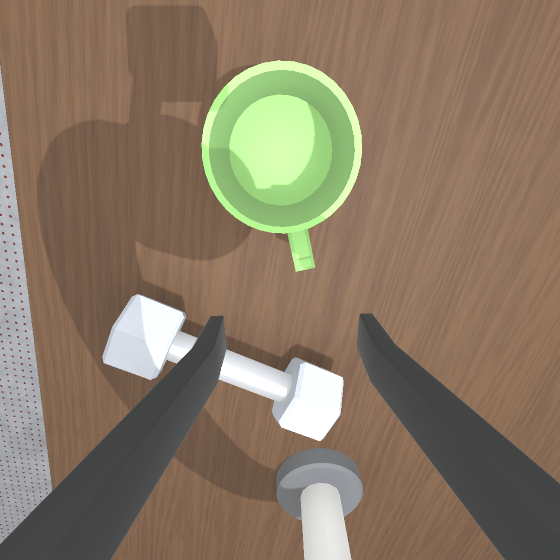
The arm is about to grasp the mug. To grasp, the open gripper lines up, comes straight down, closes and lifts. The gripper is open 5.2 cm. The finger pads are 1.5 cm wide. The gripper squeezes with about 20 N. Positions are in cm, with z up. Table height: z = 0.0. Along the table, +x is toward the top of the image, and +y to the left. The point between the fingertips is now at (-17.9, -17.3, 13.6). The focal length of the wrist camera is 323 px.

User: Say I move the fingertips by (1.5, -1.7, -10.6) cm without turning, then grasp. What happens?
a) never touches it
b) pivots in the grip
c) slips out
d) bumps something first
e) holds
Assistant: e

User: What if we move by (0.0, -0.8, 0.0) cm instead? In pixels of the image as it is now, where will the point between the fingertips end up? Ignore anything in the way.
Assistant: (313, 332)

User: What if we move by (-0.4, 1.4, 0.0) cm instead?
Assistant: (256, 340)
